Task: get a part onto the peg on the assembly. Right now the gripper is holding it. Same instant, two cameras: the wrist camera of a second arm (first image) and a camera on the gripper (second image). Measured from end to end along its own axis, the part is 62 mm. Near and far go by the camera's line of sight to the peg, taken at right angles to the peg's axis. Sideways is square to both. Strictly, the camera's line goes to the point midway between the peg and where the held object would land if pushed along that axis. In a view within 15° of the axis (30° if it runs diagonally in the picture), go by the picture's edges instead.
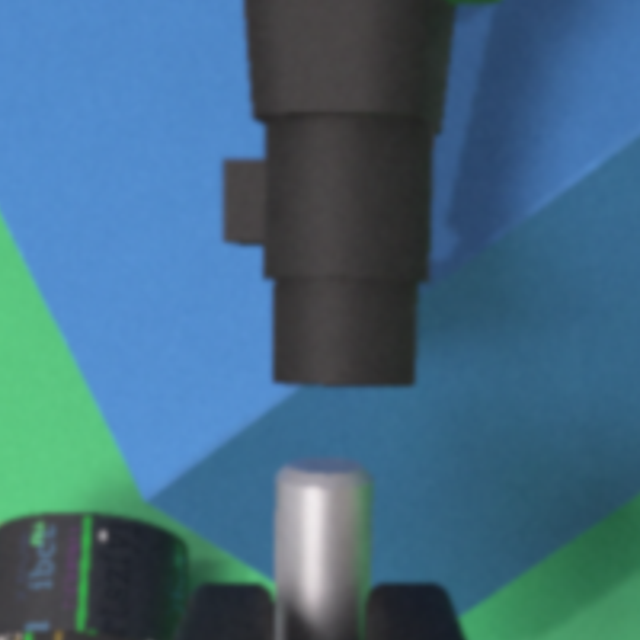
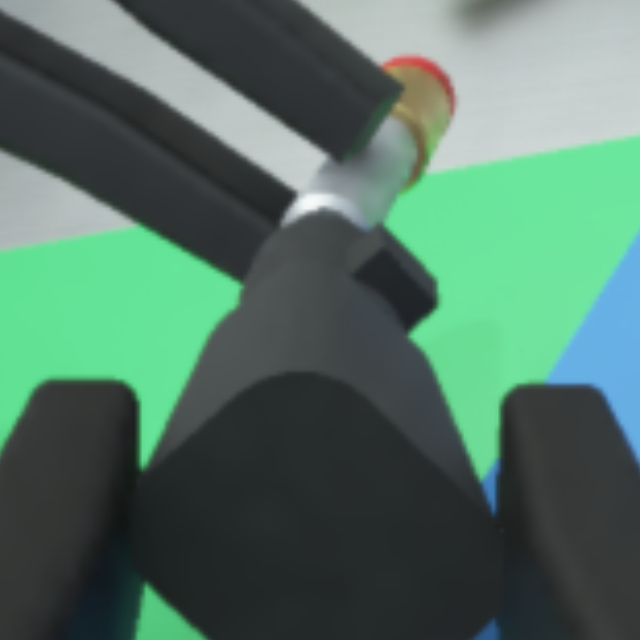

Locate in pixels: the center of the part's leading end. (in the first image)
(343, 385)
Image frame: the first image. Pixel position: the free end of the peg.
(325, 465)
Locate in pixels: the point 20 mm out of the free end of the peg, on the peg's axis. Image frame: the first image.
(329, 260)
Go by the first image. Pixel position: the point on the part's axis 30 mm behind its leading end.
(350, 69)
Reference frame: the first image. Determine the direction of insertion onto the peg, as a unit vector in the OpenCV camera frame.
[-0.02, 0.95, 0.31]
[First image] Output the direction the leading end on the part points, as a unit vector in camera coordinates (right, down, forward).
[-0.02, 0.99, 0.16]
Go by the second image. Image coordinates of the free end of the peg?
(323, 241)
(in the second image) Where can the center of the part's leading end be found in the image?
(320, 282)
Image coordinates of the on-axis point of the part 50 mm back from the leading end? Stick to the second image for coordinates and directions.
(319, 485)
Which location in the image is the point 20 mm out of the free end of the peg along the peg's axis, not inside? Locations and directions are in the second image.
(295, 287)
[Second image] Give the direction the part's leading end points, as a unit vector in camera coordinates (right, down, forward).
[-0.02, -0.38, 0.93]
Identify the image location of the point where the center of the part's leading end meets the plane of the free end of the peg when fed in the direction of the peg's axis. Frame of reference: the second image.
(330, 264)
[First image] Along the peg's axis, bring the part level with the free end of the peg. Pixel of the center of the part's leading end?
(341, 461)
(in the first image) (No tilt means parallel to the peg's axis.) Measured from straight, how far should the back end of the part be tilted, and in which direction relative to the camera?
9°, toward the camera
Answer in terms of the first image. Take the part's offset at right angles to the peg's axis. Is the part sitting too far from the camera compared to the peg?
Yes
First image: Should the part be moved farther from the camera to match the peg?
No
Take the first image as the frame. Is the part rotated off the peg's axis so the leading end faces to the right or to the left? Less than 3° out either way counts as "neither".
neither
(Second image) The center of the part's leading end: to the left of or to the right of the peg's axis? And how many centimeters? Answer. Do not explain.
right, 0.19 cm
